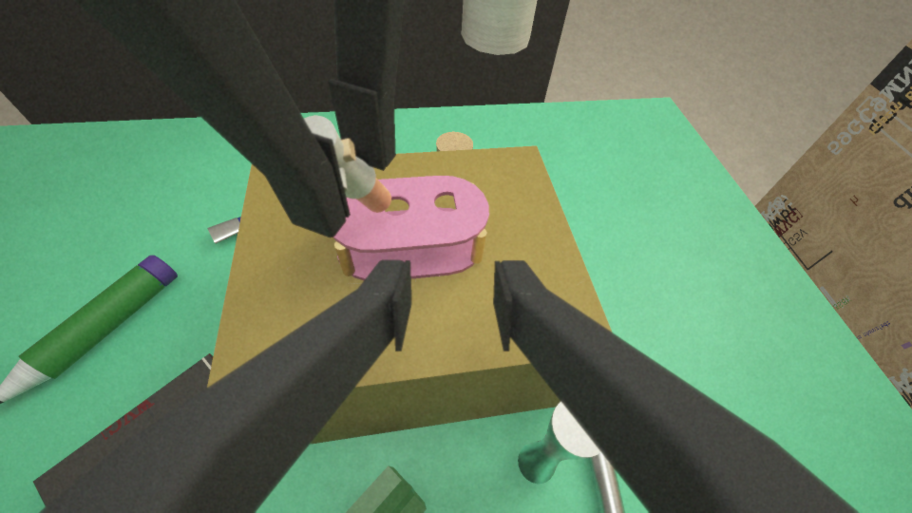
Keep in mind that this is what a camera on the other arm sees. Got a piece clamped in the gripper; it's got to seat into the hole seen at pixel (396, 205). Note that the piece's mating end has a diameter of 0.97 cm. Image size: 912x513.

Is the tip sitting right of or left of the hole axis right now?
left

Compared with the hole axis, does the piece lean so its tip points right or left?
right

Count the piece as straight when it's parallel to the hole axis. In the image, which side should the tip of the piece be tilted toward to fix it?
Left

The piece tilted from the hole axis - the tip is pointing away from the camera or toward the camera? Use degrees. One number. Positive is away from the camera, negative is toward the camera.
22.9

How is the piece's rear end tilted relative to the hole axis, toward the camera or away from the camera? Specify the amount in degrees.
22.9° toward

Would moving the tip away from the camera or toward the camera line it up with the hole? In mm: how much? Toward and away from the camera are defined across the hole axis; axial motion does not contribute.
8.6 mm away

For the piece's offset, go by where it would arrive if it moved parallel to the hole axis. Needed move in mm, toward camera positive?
-8.6 mm
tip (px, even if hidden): (379, 200)
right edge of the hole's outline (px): (409, 203)
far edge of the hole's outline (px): (394, 195)
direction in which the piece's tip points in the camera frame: [0.16, 0.18, 0.97]
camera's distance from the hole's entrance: 16.7 cm
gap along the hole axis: 12.7 mm
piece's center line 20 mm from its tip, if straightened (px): (372, 156)
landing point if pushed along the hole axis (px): (382, 223)
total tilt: 28.0°
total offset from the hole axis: 10.6 mm
